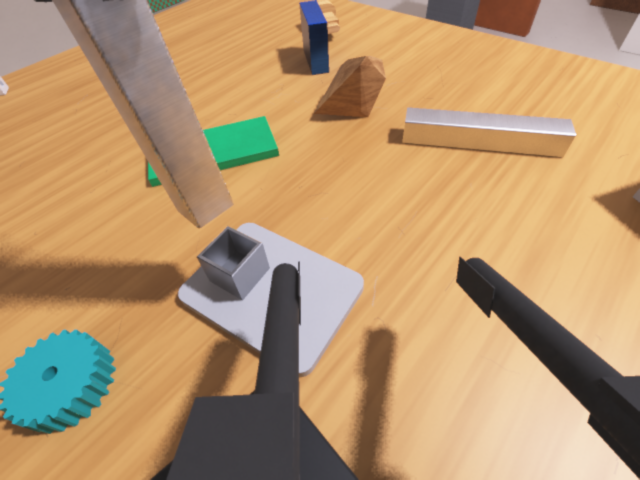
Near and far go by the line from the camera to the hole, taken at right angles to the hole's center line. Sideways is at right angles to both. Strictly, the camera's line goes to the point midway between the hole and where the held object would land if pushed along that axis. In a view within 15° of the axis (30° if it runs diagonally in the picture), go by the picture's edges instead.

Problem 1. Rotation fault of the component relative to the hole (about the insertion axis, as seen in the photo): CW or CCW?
CW
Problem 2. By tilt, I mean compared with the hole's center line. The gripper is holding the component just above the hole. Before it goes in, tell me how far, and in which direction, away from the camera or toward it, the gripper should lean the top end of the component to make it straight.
5 degrees, toward the camera
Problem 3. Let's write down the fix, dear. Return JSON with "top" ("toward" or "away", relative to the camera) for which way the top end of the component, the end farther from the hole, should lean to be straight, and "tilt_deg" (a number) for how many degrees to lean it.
{"top": "toward", "tilt_deg": 5}
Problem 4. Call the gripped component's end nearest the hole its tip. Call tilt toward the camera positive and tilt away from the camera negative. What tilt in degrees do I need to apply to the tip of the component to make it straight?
-5°
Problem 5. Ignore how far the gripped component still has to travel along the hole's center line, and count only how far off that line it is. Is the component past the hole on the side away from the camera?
Yes
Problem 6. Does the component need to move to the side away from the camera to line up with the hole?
No
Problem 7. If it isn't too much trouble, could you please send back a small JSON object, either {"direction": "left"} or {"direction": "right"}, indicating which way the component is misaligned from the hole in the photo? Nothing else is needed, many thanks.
{"direction": "left"}
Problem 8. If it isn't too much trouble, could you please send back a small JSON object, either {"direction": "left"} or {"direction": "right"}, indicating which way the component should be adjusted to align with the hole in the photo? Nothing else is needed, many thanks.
{"direction": "right"}
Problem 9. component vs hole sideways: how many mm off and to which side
2.6 mm, left
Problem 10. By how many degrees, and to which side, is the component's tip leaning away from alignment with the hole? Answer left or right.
3 degrees, right
